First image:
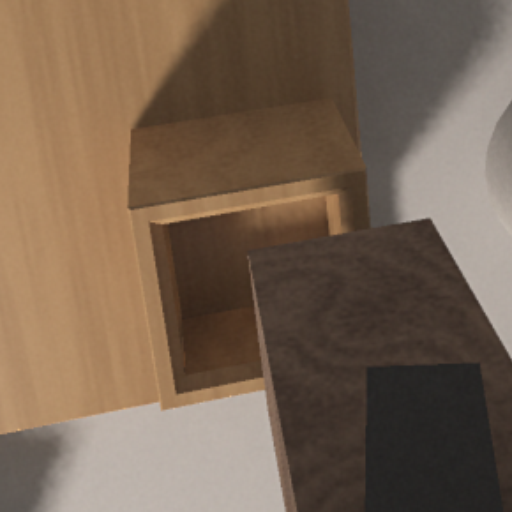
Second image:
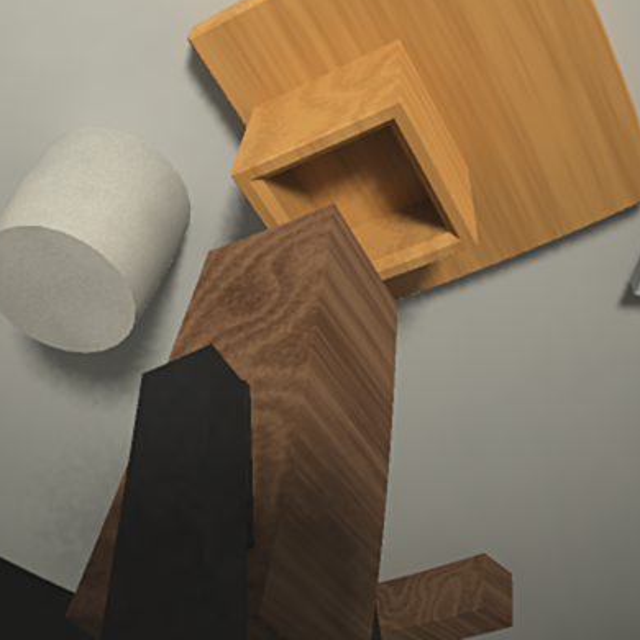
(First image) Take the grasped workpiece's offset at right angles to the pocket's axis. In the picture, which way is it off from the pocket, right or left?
right

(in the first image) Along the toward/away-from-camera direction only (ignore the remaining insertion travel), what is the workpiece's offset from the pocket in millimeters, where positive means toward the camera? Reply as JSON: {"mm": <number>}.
{"mm": 1}
